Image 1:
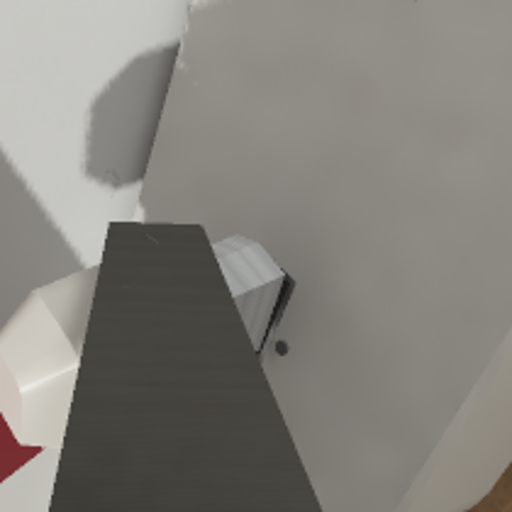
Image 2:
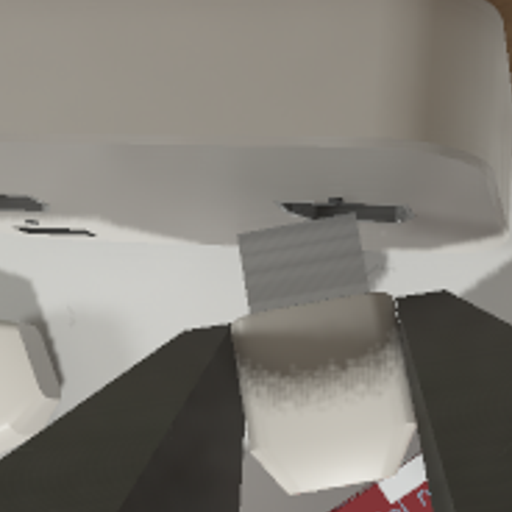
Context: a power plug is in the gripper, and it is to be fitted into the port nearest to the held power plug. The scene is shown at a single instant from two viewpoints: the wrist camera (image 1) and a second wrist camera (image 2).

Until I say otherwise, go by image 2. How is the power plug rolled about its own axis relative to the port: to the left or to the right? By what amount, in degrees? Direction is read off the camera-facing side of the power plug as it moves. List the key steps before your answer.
Across its leading end, its midline runs from (242, 241) to (356, 220)
Matched to the port, that would run from (243, 243) to (355, 218)
So it's rolled about 8° to the right
So: 8° right

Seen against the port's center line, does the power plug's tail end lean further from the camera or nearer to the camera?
nearer

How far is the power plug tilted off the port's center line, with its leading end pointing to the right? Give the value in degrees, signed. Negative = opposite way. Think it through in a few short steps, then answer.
Leading end at (299, 231)
30 mm back along its center line: (338, 457)
If it were straight, that would be at (280, 460)
The difference has a component of 57.4 px to the right
At about 7.83 px/mm, that's 57.4 / 7.83 = 7.3 mm
Its tail end leans asin(7.3 / 30) = 14° that way, so its leading end points to the left
So: -14

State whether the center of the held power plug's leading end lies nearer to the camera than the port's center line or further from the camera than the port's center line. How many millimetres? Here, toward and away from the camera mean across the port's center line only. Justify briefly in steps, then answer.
Image 2: leading end at (299, 231), port at (348, 212)
Image 1: leading end at (251, 287), port at (246, 309)
Let g be the gap along the axis, d the offset away from image 2's camera, and s the offset to the right in image 2
s ≈ -6.2 mm
In image 2 it looks 2.9 mm out along the axis: 0.98 g + 0.22 d = 2.9
In image 1 it looks -2.5 mm across the axis (down is positive): -0.88 d + 0.48 s = -2.5
Solving: g = 3.1 mm, d = -0.5 mm
So: 0.5 mm nearer
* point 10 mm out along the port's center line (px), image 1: (185, 323)
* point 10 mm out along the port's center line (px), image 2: (342, 287)
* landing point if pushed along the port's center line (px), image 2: (301, 208)
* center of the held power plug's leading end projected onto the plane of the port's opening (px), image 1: (270, 283)

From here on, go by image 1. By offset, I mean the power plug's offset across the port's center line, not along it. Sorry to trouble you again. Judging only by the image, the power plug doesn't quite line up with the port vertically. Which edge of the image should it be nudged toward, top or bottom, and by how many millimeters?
Bottom, 2.5 mm

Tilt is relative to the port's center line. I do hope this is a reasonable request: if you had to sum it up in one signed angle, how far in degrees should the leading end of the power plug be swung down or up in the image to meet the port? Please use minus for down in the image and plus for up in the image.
-10°

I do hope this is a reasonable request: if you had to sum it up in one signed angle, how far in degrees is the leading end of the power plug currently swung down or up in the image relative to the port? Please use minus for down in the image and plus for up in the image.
+10°
